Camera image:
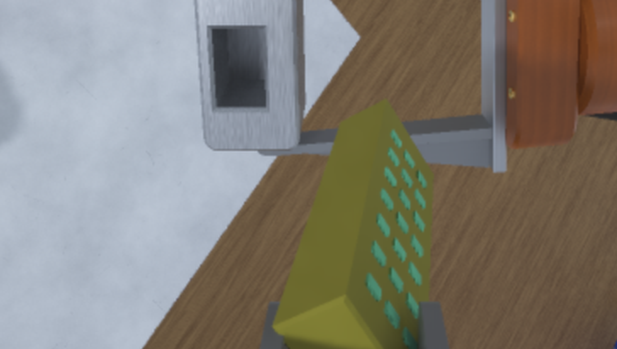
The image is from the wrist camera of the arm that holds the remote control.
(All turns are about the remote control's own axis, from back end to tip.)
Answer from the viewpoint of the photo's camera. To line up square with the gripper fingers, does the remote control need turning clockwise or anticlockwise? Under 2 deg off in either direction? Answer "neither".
clockwise
